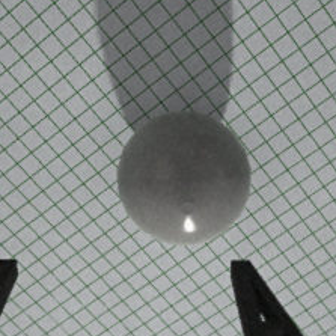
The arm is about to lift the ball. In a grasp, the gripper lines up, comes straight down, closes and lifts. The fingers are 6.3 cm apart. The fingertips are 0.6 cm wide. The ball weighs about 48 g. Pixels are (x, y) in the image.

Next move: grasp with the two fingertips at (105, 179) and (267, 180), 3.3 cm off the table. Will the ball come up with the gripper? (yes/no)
yes
